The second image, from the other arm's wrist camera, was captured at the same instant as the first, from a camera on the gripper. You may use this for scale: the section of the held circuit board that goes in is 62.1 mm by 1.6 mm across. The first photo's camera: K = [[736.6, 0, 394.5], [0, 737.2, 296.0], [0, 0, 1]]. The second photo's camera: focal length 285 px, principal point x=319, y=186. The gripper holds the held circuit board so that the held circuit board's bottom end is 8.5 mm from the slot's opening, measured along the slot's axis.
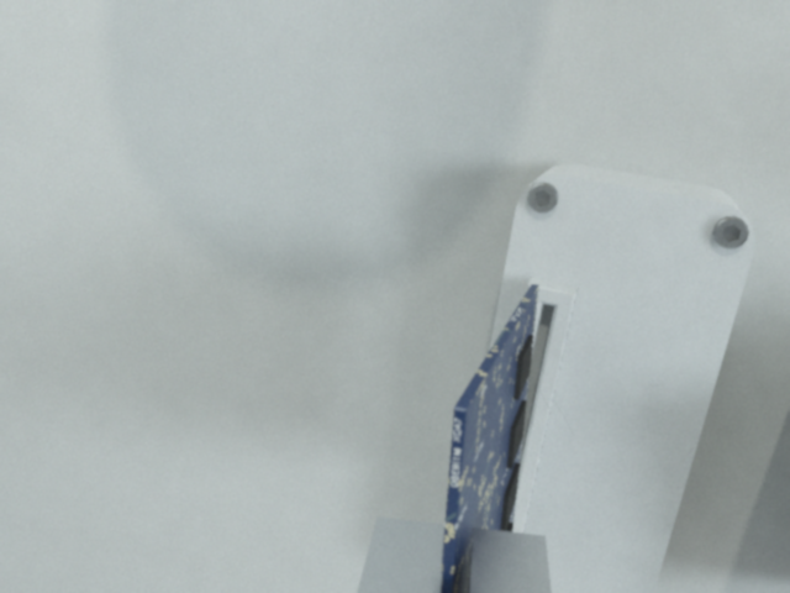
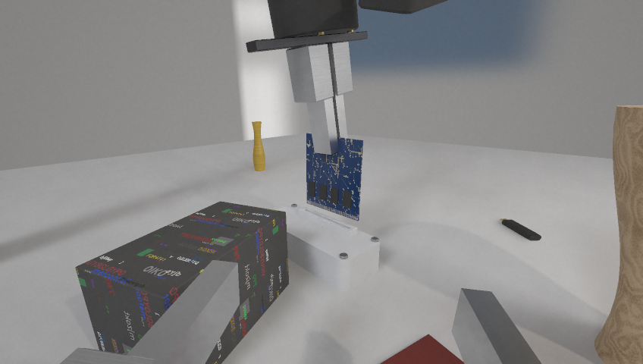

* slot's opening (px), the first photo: x=521, y=433
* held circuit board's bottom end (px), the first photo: x=521, y=421
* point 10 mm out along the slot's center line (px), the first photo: x=514, y=452
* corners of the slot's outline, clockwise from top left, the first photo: x=541, y=304, x=554, y=306, x=502, y=548, x=491, y=545
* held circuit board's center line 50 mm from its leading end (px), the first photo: x=473, y=544
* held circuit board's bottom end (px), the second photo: x=330, y=211
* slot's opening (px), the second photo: x=325, y=217
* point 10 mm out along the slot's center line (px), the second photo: x=325, y=207
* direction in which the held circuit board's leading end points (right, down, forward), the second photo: [-0.01, 0.95, 0.31]
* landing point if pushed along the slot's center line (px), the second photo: x=330, y=219
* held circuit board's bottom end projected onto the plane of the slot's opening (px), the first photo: x=526, y=406
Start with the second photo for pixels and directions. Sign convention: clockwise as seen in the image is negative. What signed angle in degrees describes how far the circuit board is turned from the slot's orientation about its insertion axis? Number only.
5
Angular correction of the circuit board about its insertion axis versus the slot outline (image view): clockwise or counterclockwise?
clockwise
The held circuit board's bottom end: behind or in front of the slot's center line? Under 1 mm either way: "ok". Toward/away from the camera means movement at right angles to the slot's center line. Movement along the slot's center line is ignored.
in front
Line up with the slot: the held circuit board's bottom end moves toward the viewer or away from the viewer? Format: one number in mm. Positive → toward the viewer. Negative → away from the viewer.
-5.0
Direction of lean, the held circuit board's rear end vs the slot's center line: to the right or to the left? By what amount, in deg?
right, 1 deg
